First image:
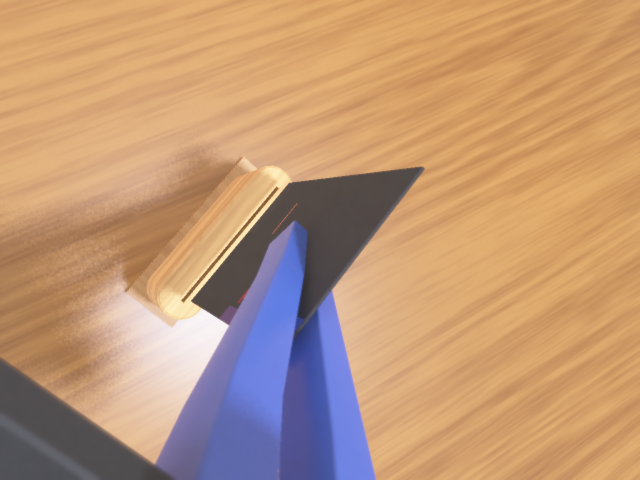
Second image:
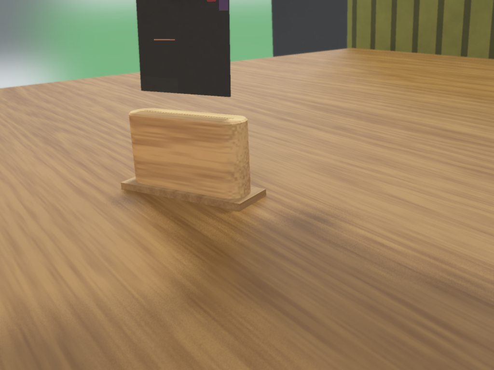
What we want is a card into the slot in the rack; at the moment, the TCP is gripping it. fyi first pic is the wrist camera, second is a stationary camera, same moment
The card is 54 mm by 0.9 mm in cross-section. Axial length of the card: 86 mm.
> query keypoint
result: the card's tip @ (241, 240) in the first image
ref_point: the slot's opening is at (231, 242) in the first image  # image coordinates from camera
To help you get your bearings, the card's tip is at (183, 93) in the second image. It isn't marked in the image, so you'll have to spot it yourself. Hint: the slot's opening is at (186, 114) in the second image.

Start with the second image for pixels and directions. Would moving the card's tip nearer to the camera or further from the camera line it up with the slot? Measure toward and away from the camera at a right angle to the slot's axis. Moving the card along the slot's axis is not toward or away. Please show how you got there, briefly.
The second image: tip at (183, 93), slot at (186, 114)
The first image: tip at (241, 240), slot at (231, 242)
Let g be the gap along the axis, d the offset away from the second image's camera, and s the offset to the right in the second image
s ≈ -0.7 mm
In the second image it looks 9.8 mm out along the axis: 0.98 g + 0.19 d = 9.8
In the first image it looks 3.5 mm out along the axis: 0.23 g + 0.97 d = 3.5
Solving: g = 9.7 mm, d = 1.3 mm
=> Nearer

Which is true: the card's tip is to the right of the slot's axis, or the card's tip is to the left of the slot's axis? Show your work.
Tip at (183, 93), slot at (186, 114)
Gap along the axis ≈ 9.7 mm
Pushed straight in, it lands at (185, 113)
Its miss has a component of 1.5 px to the left
Scale that way ≈ 2.07 px/mm
Offset = 1.5 / 2.07 = 0.7 mm
=> Left

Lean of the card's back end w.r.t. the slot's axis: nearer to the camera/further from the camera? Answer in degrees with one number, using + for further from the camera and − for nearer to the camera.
3

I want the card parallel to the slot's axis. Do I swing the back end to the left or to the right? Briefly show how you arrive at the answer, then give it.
Tip at (183, 93)
30 mm back along its center line: (181, 29)
If it were straight, that would be at (178, 29)
The difference has a component of 2.6 px to the right
At about 2.16 px/mm, that's 2.6 / 2.16 = 1.2 mm
Its back end leans asin(1.2 / 30) = 2° that way, so its tip points to the left
=> Left
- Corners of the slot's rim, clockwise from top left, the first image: (275, 188), (277, 190), (185, 300), (183, 298)
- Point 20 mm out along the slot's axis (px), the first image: (245, 243)
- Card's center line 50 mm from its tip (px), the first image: (294, 248)
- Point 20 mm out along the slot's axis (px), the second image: (183, 72)
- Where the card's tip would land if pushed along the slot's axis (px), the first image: (235, 240)

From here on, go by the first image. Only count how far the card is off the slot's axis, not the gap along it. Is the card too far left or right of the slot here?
right

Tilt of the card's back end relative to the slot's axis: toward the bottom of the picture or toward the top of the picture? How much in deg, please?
Down, 2°
